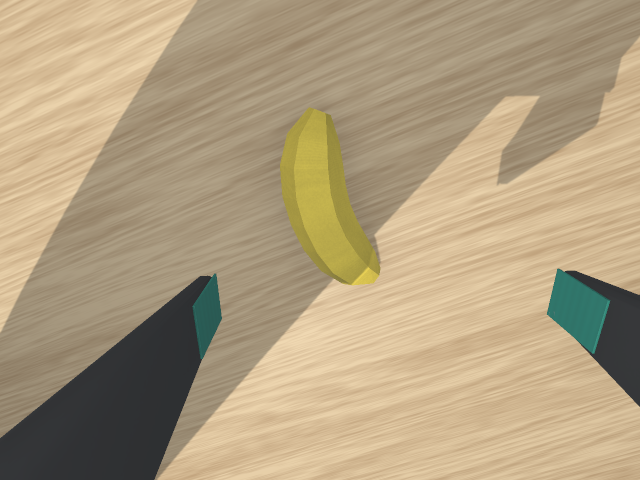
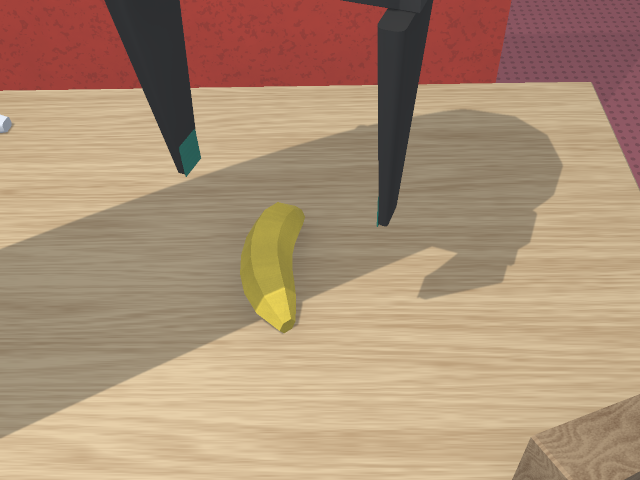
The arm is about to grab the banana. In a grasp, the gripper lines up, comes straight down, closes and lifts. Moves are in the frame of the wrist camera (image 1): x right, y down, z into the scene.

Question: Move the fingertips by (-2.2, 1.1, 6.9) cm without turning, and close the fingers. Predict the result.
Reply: It slips out as the fingers close.

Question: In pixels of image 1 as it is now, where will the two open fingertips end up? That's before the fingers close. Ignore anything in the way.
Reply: (215, 296) and (417, 293)

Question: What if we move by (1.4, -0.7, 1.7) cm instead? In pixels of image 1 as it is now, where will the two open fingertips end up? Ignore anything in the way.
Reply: (272, 268) and (559, 264)

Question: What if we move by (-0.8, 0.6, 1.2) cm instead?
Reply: (207, 307) and (505, 303)

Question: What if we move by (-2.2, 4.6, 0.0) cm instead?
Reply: (147, 445) and (479, 440)

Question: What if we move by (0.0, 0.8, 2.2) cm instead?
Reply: (236, 308) and (511, 304)

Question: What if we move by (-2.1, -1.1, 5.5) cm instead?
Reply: (209, 254) and (428, 251)

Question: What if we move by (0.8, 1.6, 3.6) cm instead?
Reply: (262, 320) and (511, 317)

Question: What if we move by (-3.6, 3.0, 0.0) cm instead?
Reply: (103, 392) and (436, 387)
